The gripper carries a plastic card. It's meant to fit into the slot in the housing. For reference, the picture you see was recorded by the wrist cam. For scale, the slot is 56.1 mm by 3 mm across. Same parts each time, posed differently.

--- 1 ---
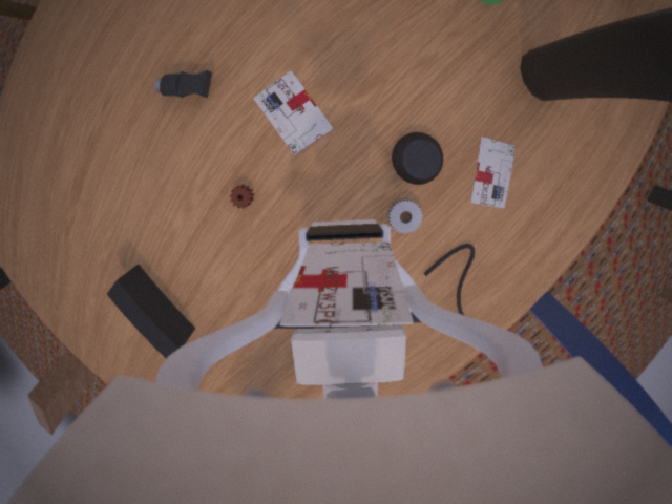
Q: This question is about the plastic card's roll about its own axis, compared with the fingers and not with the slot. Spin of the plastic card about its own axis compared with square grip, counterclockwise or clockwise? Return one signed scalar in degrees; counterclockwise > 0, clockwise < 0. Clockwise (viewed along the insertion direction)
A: 0
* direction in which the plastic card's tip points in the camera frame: [0.06, -0.40, 0.91]

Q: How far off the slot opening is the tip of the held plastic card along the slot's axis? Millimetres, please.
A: Can't tell exactly when looking along the axis: about 17 to 39 mm. A side view would settle it.

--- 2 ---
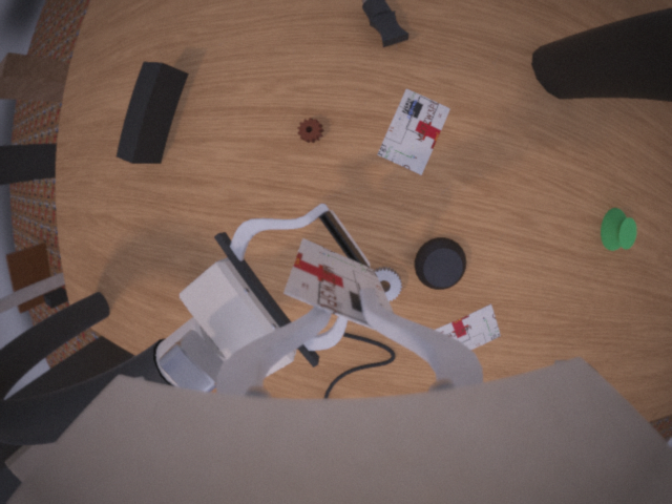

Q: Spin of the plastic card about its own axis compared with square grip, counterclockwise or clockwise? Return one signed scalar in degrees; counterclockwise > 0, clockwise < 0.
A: -28
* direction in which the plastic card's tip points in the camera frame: [-0.03, -0.28, 0.96]

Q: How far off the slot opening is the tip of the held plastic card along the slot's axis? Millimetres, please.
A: Can't tell exactly when looking along the axis: about 1 to 22 mm. A side view would settle it.

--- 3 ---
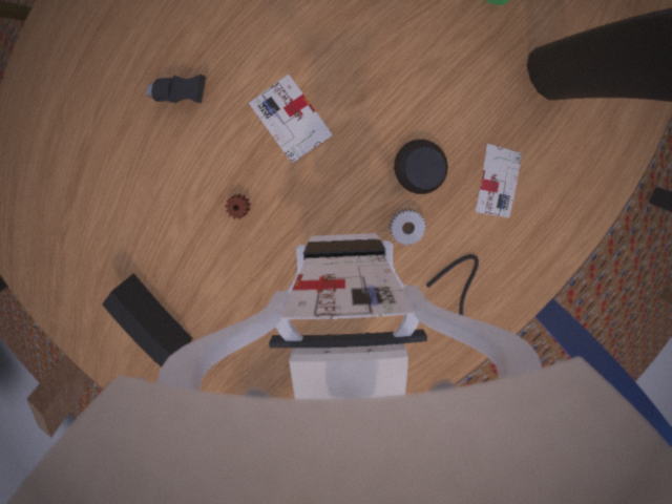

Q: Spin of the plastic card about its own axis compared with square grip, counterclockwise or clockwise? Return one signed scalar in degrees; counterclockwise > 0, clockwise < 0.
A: 0
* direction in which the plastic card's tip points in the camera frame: [0.02, -0.25, 0.97]

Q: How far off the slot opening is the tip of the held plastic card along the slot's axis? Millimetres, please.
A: Can't tell exactly from this far: about 2 to 22 mm. A closer look would help.

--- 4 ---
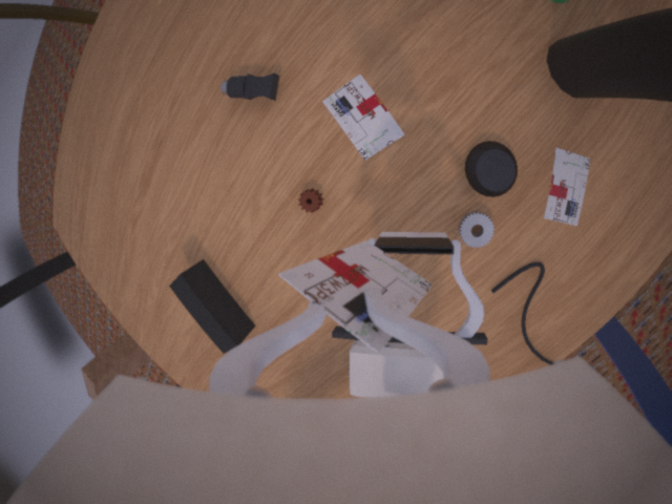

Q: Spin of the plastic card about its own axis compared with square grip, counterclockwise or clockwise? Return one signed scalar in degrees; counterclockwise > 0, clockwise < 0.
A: -29
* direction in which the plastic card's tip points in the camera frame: [0.53, -0.20, 0.82]

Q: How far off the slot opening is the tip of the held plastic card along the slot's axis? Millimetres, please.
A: Can't tell exactly when looking along the axis: about 13 to 34 mm. A side view would settle it.

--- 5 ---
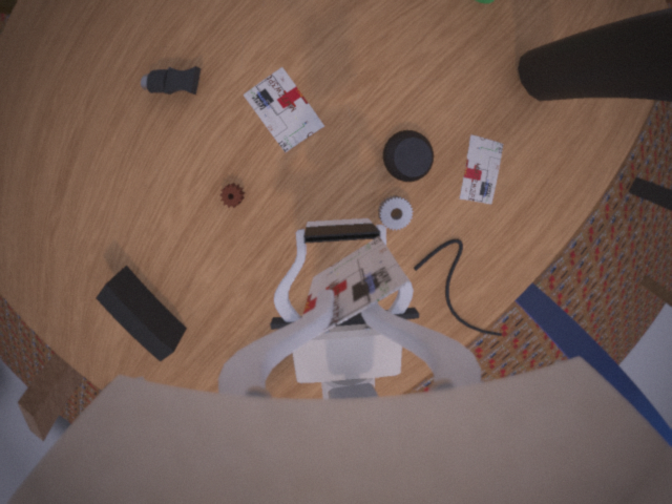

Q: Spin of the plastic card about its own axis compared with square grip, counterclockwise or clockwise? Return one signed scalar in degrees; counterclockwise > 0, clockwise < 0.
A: 30
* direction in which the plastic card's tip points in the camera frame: [0.02, -0.25, 0.97]

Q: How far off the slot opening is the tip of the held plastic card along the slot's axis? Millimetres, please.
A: Can't tell exactly when looking along the axis: about 19 to 41 mm. A side view would settle it.

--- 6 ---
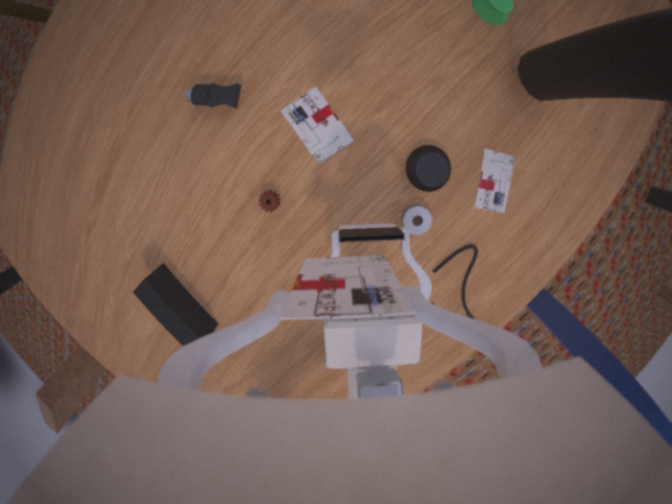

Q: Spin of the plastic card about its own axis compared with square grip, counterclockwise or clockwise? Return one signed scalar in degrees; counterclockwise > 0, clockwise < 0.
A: 0
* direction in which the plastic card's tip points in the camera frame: [0.02, -0.25, 0.97]

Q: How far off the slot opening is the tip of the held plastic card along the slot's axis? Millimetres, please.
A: Can't tell exactly when looking along the axis: about 52 to 78 mm. A side view would settle it.

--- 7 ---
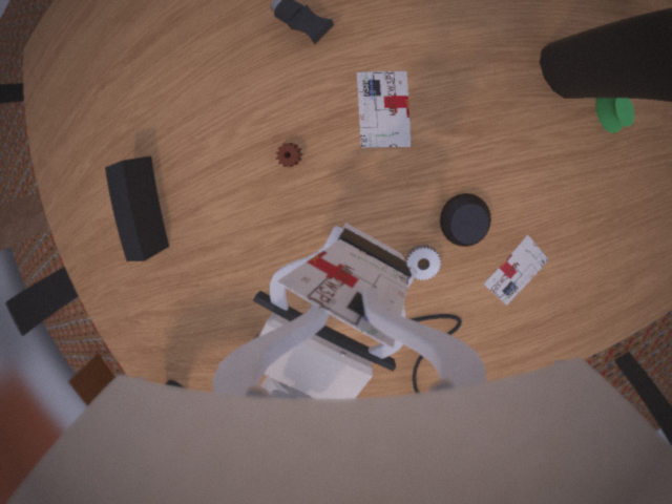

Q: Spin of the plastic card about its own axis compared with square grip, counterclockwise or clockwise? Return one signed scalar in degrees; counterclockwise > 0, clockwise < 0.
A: -28
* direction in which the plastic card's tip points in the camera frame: [0.31, -0.24, 0.92]

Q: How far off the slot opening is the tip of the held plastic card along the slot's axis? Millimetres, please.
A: Can't tell exactly from this far: about 3 to 24 mm. A closer look would help.

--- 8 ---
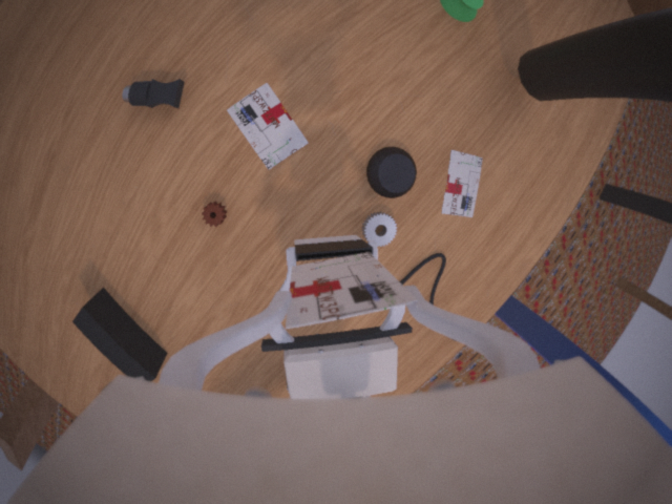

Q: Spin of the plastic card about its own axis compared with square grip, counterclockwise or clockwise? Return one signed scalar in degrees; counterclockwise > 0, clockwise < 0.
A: 6
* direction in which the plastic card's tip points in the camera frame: [-0.12, -0.23, 0.97]

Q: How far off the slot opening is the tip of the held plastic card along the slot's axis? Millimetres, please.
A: Can't tell exactly from this far: about 12 to 34 mm. A closer look would help.
